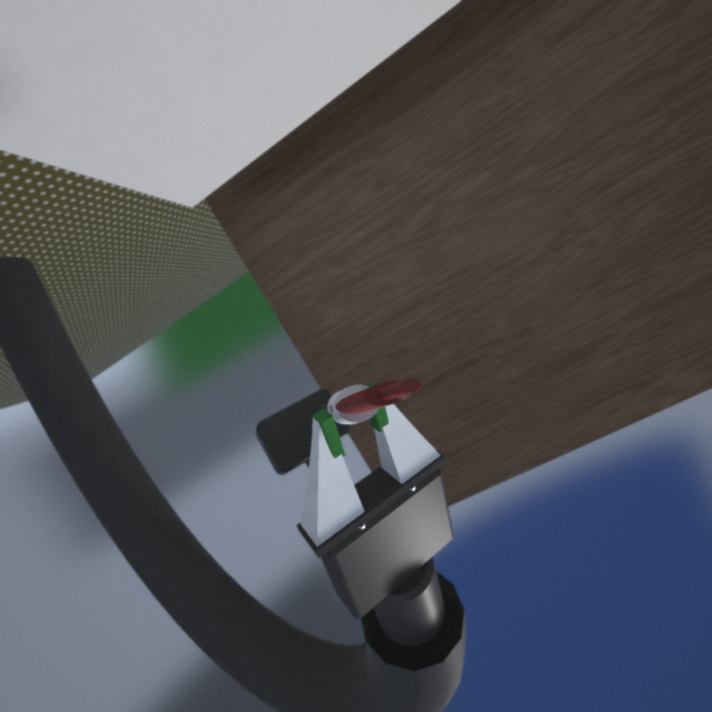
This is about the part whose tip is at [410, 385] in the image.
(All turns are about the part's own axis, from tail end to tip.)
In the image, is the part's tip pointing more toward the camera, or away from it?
toward
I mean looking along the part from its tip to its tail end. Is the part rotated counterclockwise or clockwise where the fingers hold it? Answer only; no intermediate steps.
clockwise
